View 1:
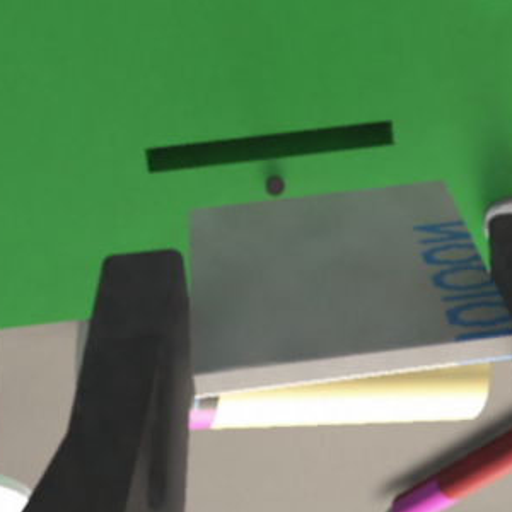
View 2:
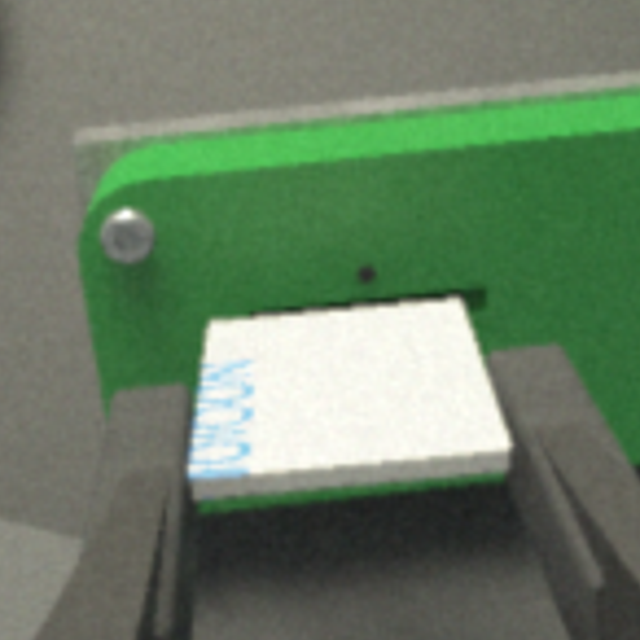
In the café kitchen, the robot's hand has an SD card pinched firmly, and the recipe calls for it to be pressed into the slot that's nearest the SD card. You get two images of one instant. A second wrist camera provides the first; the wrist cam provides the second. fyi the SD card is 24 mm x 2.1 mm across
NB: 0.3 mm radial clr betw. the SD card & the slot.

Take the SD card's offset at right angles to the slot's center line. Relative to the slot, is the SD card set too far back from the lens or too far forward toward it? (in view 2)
Too far forward toward the lens, 3.2 mm.
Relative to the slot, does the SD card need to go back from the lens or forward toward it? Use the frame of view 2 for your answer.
Back from the lens, 3.2 mm.
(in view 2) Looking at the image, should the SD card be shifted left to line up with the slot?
No
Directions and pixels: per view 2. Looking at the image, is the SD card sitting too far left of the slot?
Yes
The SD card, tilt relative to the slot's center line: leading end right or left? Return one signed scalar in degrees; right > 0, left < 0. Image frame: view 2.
1
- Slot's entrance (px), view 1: (270, 146)
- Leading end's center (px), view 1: (317, 204)
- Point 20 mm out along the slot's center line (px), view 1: (279, 223)
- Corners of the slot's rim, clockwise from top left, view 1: (144, 148), (391, 119), (394, 144), (148, 173)
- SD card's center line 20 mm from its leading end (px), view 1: (339, 295)
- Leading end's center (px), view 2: (335, 321)
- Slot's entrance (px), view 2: (369, 310)
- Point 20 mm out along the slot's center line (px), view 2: (386, 388)
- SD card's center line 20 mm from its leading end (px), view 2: (344, 407)
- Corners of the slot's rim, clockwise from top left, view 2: (249, 311), (486, 286), (487, 310), (252, 335)
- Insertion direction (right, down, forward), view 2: [-0.07, -0.38, 0.92]
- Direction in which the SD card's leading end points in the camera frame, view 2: [-0.05, -0.38, 0.92]
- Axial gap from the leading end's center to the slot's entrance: 9.4 mm
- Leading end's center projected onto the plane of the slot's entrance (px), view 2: (331, 288)
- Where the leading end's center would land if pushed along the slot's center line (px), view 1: (310, 169)
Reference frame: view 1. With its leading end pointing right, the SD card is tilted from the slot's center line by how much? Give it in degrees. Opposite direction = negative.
-1
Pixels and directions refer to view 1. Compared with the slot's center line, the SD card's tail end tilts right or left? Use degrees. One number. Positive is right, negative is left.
1
